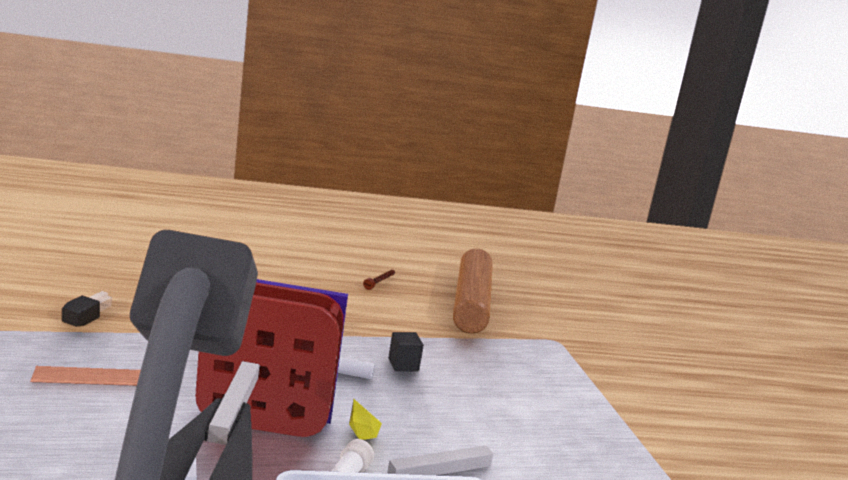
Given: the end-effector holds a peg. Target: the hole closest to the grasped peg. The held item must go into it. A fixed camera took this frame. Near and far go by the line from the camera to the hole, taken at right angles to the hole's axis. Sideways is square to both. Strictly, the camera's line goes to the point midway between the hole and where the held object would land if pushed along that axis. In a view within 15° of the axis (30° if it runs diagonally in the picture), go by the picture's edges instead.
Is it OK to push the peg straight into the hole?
Yes. It's lined up and straight, so push it straight in.
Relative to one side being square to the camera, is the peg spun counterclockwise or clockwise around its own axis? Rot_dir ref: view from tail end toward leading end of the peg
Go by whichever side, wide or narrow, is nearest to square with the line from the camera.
counterclockwise
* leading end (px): [249, 370]
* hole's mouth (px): [265, 339]
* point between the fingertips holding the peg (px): [233, 404]
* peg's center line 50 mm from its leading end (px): [225, 420]
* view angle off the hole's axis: 29°
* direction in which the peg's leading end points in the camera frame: [0.07, -0.34, 0.94]
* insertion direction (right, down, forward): [0.07, -0.34, 0.94]
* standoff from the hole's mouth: 36 mm
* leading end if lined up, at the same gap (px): [250, 370]
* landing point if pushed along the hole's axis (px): [264, 340]
